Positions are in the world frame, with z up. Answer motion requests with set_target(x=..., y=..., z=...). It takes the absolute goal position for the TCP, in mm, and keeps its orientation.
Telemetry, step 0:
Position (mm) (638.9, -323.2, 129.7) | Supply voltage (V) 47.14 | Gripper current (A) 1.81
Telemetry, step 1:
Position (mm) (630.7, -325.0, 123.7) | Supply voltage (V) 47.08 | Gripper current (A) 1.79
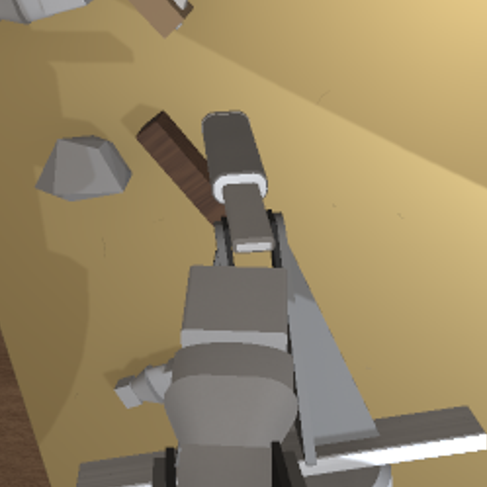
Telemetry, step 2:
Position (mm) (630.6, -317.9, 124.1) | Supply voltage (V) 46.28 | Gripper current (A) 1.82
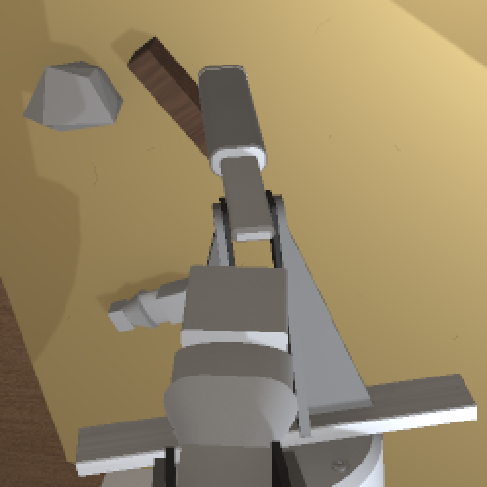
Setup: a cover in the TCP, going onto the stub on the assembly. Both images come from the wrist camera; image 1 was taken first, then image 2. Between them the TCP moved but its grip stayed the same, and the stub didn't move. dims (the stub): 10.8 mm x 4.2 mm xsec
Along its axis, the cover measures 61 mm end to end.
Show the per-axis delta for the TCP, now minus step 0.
(-8.3, 5.3, -5.6)
